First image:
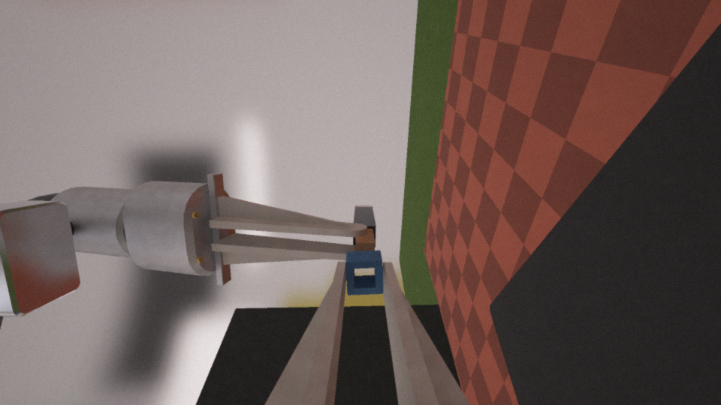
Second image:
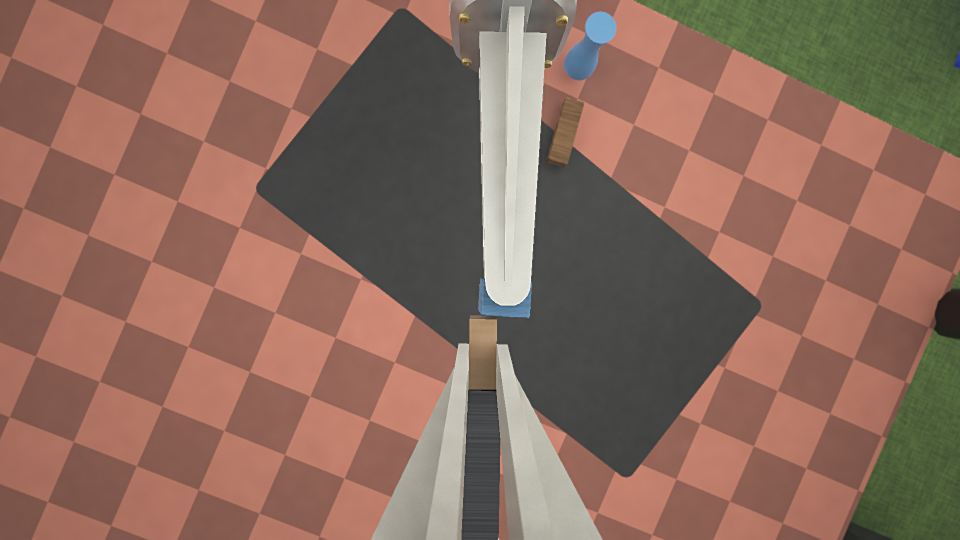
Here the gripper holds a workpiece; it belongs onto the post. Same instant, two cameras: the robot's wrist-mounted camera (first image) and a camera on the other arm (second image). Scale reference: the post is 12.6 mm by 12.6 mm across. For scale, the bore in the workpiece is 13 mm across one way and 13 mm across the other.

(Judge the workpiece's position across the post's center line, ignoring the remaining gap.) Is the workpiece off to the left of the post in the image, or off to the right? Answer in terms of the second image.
It's off to the right.

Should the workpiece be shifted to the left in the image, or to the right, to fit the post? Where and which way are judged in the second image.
It should be shifted to the left.

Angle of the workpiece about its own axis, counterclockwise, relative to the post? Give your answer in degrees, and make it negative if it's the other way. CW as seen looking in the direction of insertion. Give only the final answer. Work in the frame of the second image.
4
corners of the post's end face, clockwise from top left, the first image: [355, 242], [374, 243], [374, 261], [355, 260]
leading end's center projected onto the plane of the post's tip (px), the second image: [502, 317]
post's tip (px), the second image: [483, 317]
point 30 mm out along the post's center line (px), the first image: [365, 271]
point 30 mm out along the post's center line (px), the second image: [484, 254]
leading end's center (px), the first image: [364, 266]

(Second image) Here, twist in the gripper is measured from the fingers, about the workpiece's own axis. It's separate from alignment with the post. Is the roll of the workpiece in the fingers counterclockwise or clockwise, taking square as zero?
counterclockwise
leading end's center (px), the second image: [502, 313]
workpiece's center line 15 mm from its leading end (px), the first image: [364, 277]
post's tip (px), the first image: [364, 252]
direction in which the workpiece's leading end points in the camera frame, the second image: [-0.07, 1.00, 0.01]

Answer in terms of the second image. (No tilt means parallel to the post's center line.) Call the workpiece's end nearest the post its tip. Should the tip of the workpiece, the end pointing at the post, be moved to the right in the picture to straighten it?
Yes
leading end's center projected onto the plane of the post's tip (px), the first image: [364, 265]
